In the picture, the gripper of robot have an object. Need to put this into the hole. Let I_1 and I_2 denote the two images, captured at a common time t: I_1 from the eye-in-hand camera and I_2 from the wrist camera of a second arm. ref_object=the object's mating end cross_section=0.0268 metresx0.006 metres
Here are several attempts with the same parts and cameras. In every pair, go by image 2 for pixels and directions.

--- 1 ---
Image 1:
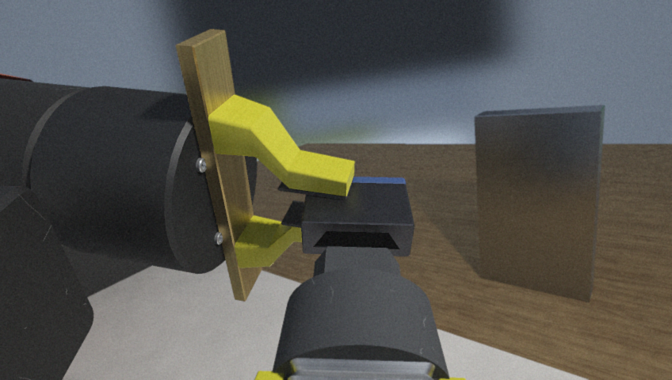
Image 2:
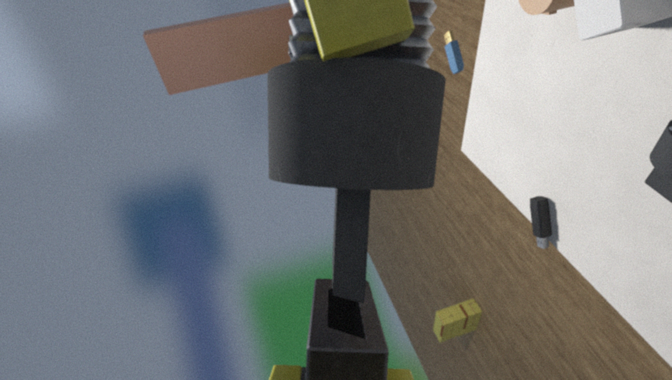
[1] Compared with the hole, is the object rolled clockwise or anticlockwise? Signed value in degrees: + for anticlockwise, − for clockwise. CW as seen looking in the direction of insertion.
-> 0
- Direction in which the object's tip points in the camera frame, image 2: [-0.04, 0.99, 0.10]

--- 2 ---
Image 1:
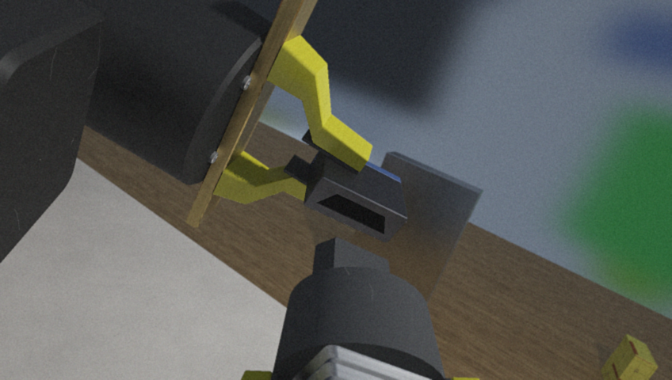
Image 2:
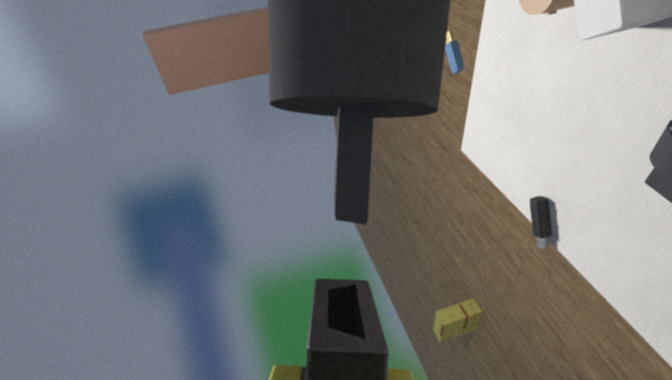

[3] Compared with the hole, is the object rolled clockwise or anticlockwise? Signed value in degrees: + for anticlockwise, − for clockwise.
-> 0
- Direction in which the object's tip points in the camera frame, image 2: [-0.04, 0.99, 0.11]

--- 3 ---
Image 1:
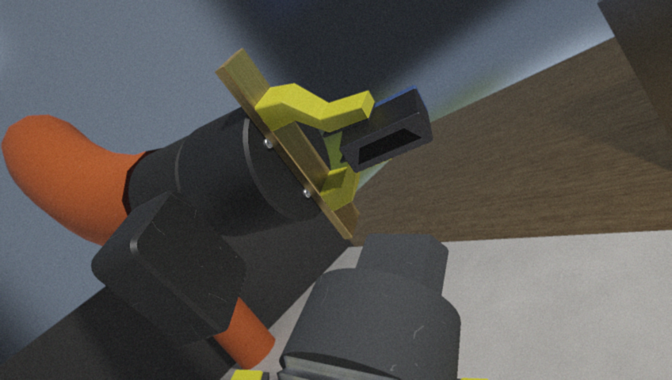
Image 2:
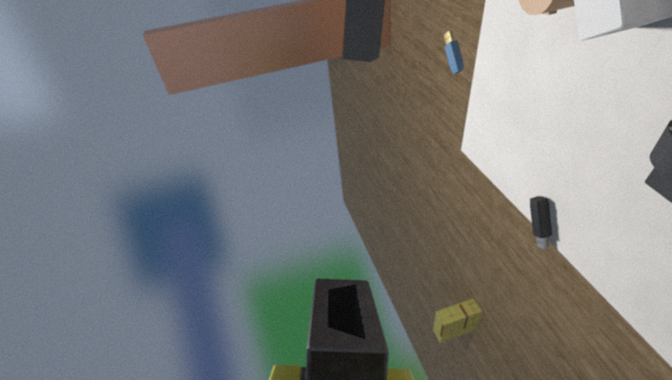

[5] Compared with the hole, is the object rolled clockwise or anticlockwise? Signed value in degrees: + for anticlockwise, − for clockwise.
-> -10
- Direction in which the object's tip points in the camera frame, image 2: [-0.07, 0.93, 0.37]

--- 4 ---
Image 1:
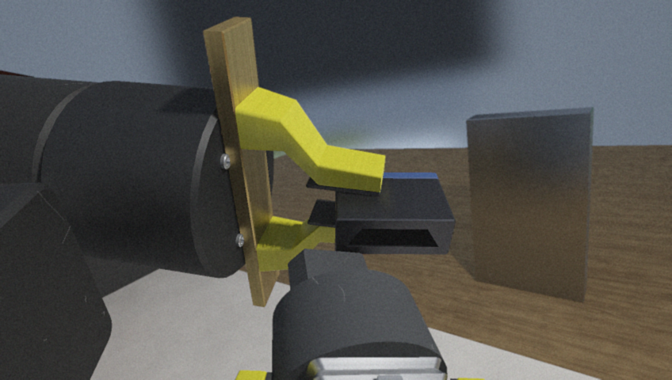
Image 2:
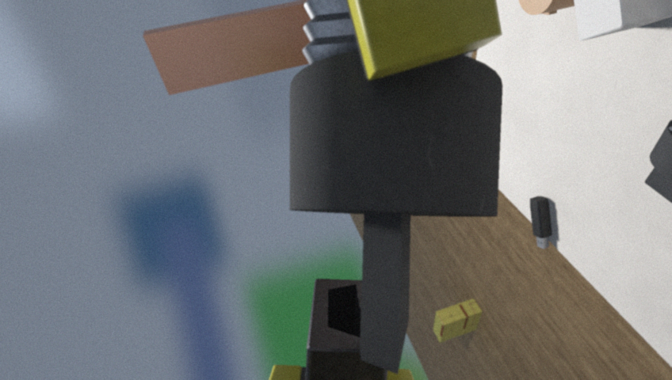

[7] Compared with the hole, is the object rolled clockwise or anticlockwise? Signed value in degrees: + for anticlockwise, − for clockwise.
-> -15
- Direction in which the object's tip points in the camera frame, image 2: [-0.03, 1.00, -0.08]

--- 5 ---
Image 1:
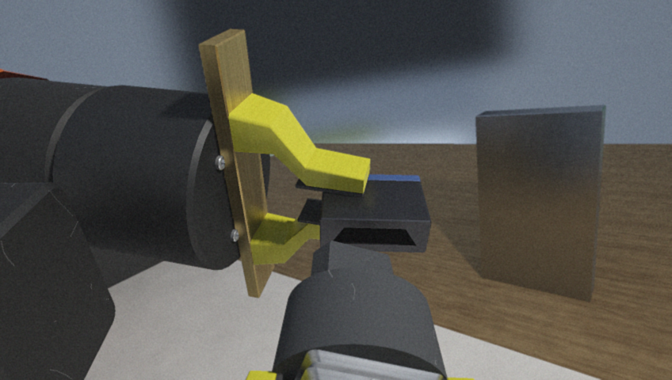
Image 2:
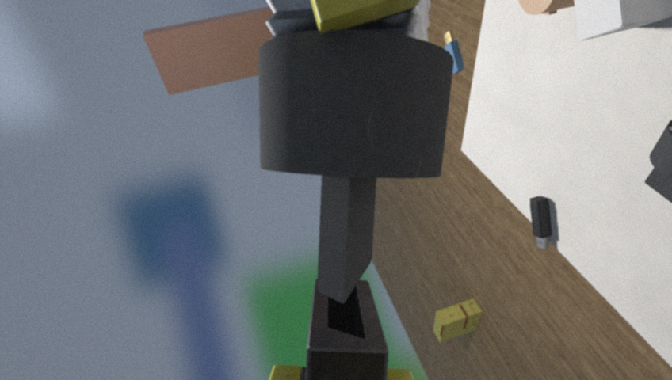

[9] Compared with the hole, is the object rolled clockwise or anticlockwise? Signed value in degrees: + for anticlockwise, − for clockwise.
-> -17
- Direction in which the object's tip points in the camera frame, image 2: [-0.04, 0.99, 0.10]

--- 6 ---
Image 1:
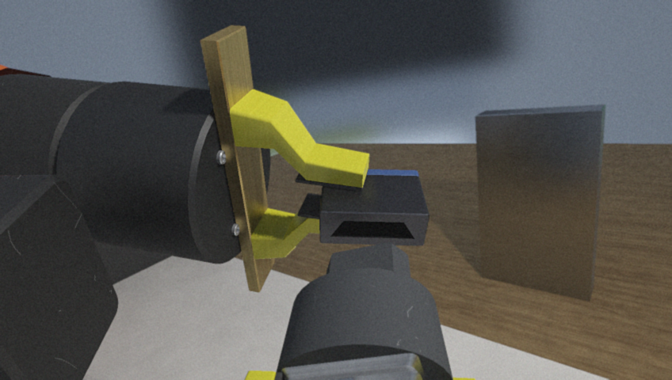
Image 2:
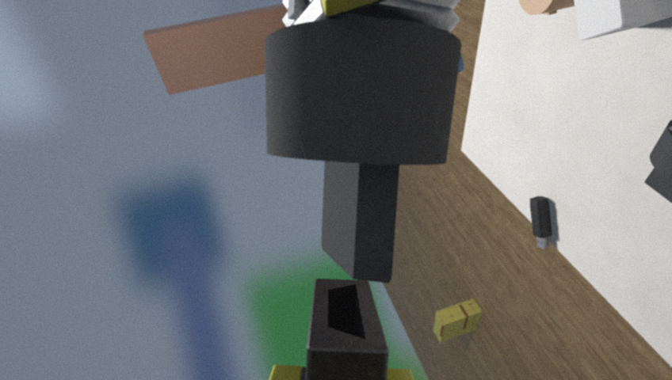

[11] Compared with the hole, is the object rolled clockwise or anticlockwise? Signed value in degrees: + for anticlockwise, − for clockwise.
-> 19
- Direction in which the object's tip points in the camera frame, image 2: [-0.05, 0.99, 0.14]
